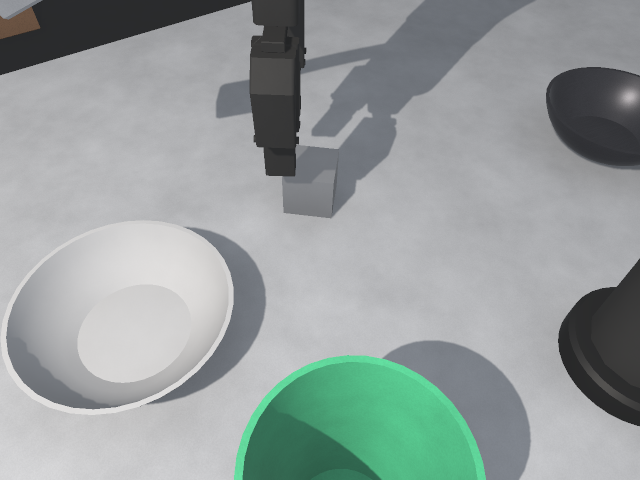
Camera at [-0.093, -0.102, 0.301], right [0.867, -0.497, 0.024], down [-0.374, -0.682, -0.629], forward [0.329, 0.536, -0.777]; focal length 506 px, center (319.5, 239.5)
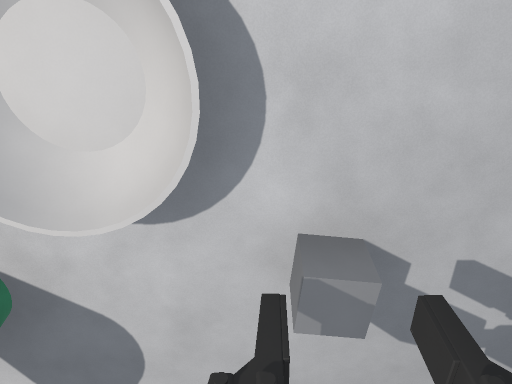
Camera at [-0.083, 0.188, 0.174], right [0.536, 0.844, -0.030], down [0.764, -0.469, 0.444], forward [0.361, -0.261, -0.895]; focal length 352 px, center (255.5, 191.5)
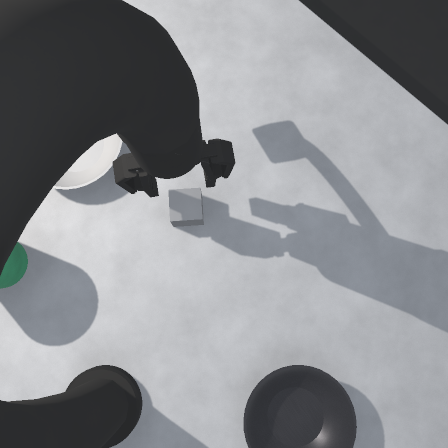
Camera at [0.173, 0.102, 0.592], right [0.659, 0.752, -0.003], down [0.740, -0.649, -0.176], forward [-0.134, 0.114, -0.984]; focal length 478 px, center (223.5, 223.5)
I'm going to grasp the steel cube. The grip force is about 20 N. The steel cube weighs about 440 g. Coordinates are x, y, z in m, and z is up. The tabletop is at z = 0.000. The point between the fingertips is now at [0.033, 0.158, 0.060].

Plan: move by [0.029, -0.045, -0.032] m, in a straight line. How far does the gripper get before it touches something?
About 0.043 m

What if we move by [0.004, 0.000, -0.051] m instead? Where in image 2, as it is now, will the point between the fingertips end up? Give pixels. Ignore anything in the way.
[333, 249]

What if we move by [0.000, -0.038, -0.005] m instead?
[273, 334]

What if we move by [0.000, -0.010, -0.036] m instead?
[317, 268]

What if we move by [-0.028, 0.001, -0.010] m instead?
[317, 251]
